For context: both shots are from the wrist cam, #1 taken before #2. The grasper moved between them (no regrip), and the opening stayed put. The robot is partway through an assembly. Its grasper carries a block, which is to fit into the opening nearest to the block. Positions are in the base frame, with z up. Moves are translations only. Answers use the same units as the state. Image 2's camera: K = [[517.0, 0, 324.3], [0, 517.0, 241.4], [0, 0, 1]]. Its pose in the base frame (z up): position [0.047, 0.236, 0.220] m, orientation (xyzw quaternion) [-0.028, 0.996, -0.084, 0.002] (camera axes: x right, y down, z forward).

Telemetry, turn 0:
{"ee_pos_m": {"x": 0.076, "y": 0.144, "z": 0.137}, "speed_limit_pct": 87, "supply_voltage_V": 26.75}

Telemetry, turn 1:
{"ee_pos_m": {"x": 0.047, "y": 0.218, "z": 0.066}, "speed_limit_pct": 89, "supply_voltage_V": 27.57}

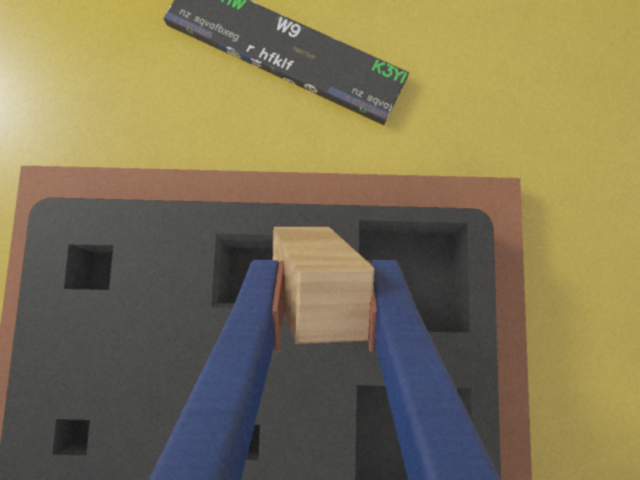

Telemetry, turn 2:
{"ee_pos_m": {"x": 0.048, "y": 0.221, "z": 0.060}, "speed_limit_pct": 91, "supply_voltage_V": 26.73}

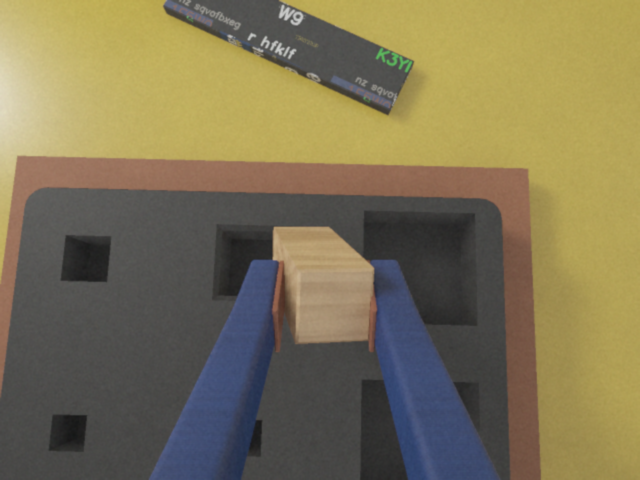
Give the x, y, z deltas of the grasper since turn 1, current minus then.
{"x": 0.001, "y": 0.003, "z": -0.006}
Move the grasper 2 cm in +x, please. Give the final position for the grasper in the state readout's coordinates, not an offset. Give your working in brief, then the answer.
Now at {"x": 0.048, "y": 0.221, "z": 0.060}
Move by {"x": 0.020, "y": 0.000, "z": 0.000}
x: 0.048 + 0.020 = 0.068
y: 0.221 + 0.000 = 0.221
z: 0.060 + 0.000 = 0.060
So: {"x": 0.068, "y": 0.221, "z": 0.060}
